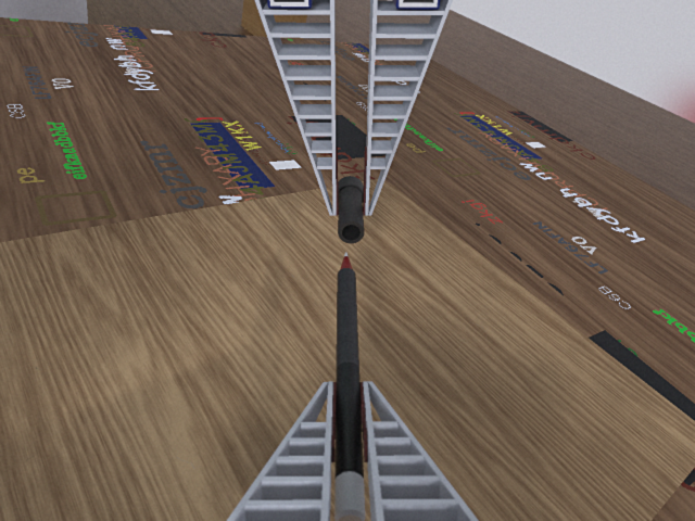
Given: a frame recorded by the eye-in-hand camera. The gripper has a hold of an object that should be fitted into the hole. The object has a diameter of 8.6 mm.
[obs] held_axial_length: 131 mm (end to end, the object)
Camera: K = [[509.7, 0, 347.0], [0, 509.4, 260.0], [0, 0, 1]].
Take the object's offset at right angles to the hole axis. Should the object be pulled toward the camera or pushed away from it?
pulled
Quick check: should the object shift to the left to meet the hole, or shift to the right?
It should shift to the right.
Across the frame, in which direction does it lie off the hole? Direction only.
left
